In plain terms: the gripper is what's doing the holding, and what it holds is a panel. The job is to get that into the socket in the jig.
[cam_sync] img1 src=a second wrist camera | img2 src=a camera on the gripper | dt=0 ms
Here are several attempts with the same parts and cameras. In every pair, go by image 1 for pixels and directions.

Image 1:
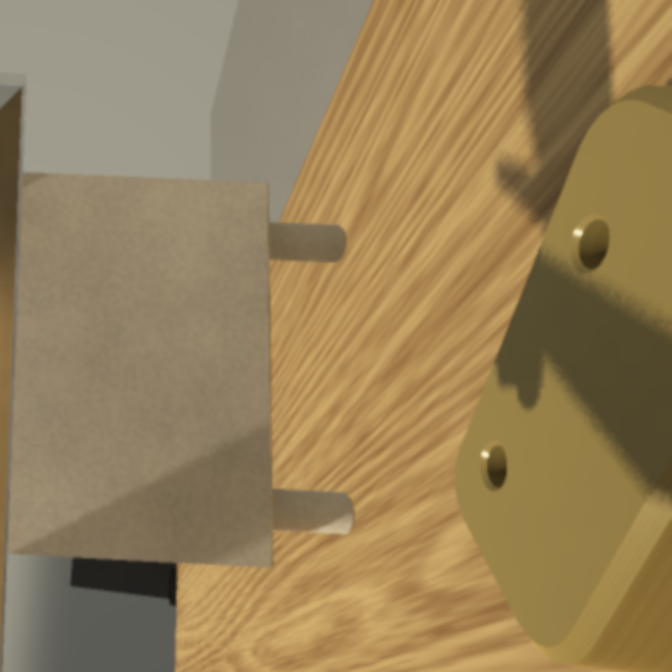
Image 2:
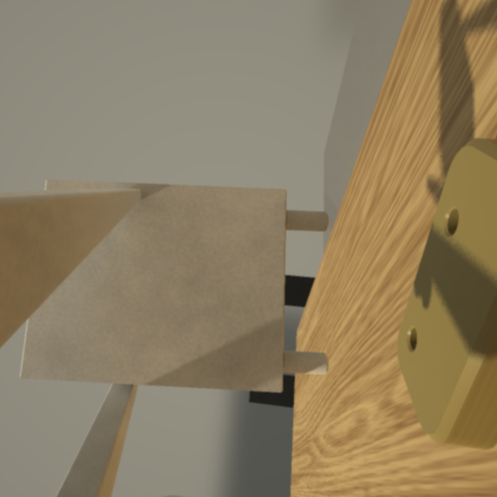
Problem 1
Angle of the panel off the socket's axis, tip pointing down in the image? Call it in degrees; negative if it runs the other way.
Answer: -3
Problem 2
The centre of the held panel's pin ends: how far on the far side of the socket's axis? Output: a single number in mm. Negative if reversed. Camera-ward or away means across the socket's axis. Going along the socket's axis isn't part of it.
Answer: -5.5
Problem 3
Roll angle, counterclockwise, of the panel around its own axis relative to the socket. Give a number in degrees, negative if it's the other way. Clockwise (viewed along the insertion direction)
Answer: +39

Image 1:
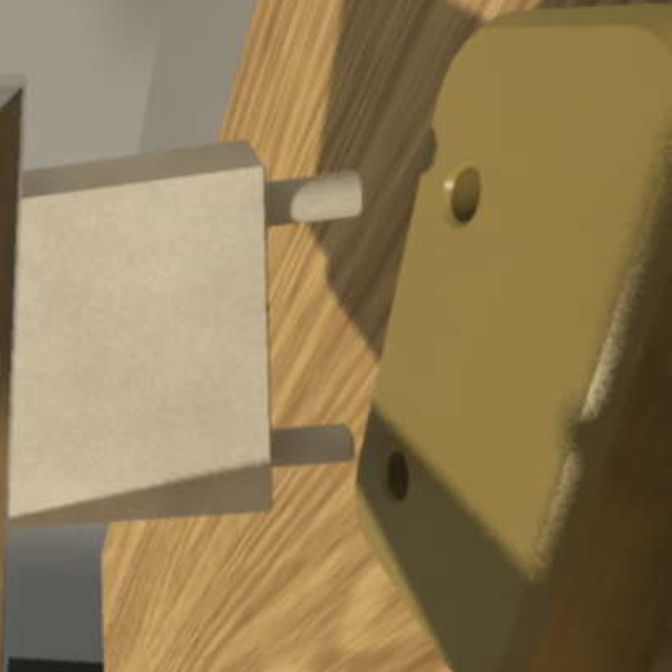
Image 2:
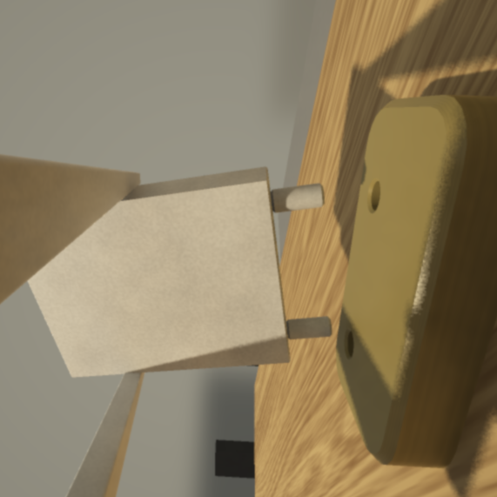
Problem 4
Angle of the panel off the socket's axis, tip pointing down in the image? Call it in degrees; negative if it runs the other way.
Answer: -9
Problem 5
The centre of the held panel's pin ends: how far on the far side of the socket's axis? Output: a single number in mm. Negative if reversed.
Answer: +5.2
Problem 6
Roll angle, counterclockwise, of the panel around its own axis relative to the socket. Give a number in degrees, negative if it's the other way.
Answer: -8

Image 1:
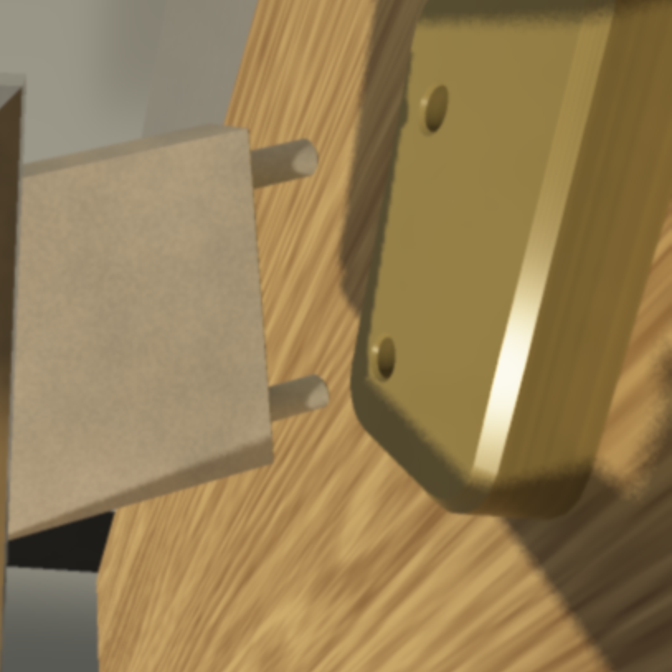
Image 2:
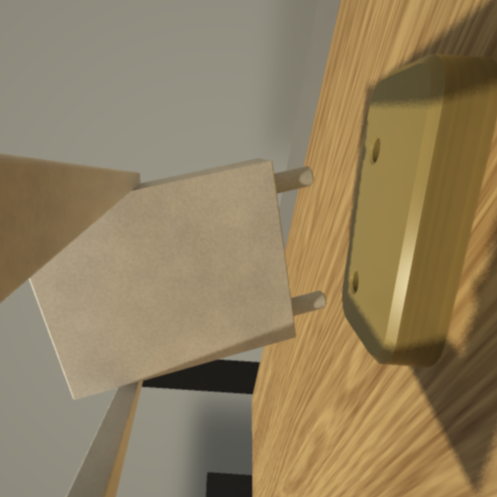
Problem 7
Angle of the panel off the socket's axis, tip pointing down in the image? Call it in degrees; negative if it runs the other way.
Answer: -16
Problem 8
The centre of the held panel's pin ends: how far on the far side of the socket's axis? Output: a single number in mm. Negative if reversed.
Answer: +1.3
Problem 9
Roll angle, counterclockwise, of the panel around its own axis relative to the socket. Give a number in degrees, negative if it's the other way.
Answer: -3
